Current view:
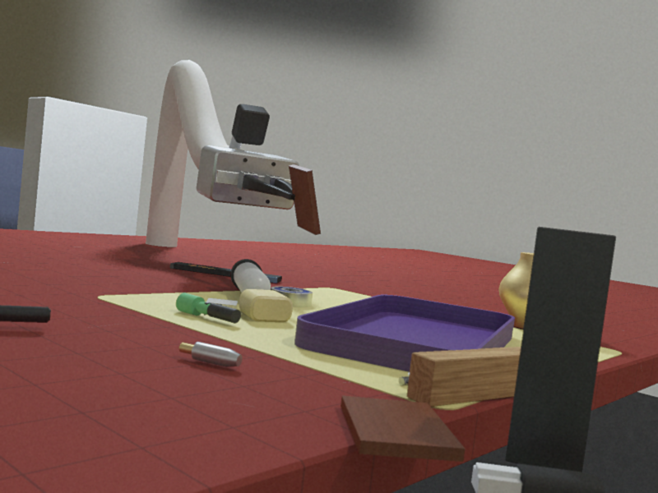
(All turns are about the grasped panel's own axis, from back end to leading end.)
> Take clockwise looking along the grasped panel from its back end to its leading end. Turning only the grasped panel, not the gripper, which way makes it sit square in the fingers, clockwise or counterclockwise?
Counterclockwise

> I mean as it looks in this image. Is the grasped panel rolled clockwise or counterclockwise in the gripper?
Counterclockwise

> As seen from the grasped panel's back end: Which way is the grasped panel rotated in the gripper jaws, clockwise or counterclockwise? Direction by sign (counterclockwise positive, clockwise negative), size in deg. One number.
-18.8

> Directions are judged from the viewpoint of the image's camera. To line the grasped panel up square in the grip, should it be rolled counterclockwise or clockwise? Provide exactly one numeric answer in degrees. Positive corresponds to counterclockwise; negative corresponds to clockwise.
-18.8
